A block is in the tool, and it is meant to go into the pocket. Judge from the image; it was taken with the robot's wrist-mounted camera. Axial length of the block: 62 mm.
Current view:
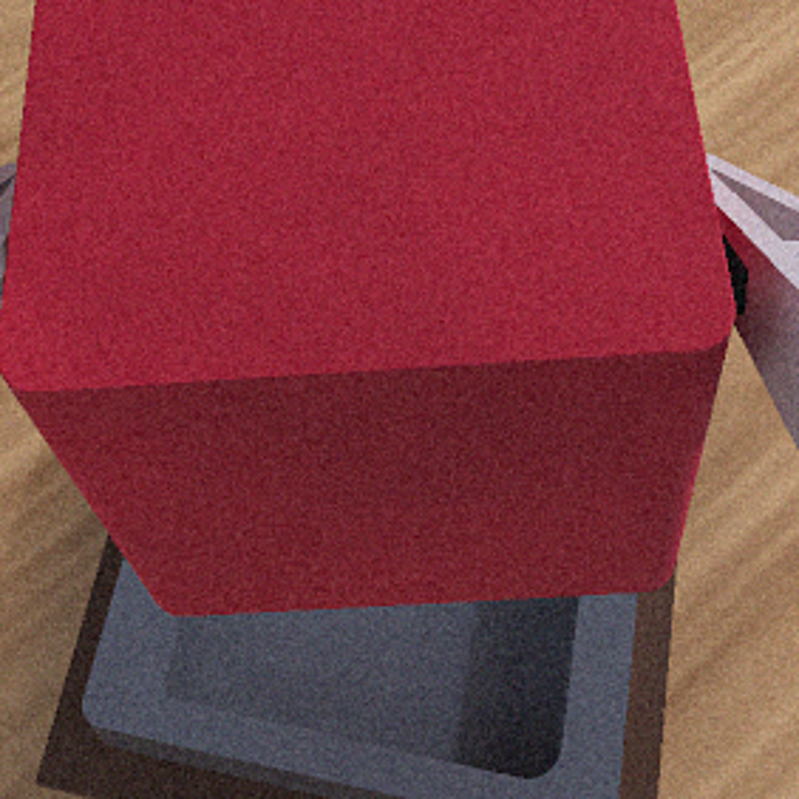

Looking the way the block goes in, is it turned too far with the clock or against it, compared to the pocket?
Against it
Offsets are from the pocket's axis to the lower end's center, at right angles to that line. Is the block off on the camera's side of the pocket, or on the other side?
the camera's side
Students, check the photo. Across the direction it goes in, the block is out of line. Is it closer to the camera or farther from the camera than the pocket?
Closer
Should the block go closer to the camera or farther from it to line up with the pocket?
Farther
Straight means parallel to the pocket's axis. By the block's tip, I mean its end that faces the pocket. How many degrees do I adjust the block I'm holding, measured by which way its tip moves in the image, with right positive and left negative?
-4°
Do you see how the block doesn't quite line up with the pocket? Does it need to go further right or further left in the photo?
It needs to go further left.
